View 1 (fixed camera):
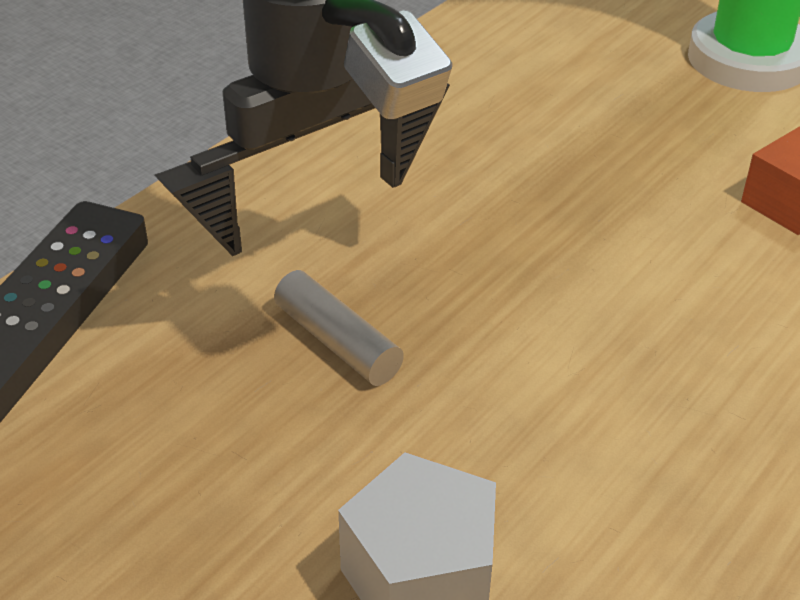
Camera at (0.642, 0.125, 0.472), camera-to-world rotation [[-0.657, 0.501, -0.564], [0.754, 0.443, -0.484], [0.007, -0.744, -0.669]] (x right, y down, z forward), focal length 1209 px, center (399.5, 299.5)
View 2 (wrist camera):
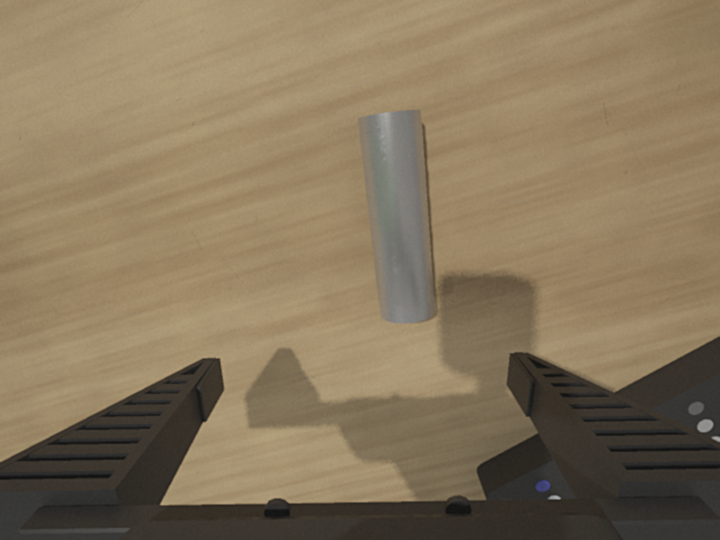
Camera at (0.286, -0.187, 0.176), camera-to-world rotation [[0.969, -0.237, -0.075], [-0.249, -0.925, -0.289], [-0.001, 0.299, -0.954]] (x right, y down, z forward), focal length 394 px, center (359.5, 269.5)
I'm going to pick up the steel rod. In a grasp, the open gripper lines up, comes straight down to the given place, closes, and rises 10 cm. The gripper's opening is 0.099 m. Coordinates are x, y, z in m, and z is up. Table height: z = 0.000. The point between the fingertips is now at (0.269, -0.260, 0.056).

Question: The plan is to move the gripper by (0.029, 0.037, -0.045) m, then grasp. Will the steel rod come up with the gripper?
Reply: Yes.

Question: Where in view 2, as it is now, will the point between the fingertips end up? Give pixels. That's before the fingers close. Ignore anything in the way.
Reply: (409, 223)
